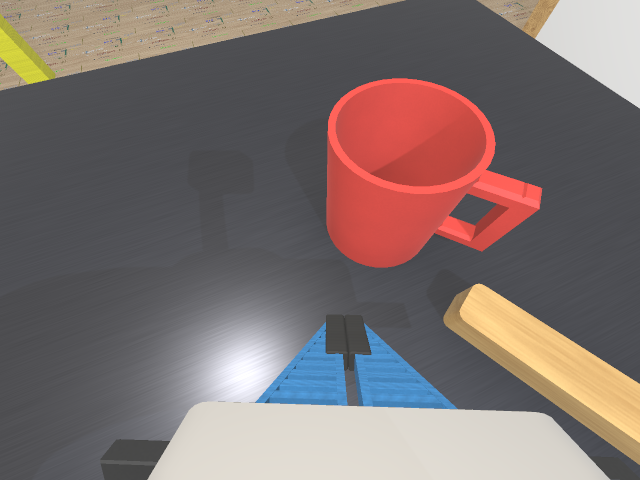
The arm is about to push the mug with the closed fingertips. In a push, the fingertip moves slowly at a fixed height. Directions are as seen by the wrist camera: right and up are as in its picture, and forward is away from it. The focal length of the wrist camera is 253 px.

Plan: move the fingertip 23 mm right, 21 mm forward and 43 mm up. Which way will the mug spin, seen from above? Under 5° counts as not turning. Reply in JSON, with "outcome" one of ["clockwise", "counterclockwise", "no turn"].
{"outcome": "no turn"}

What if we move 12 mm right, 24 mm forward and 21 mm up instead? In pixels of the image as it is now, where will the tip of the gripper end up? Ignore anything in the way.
(359, 275)

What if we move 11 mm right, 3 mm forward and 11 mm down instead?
(363, 341)
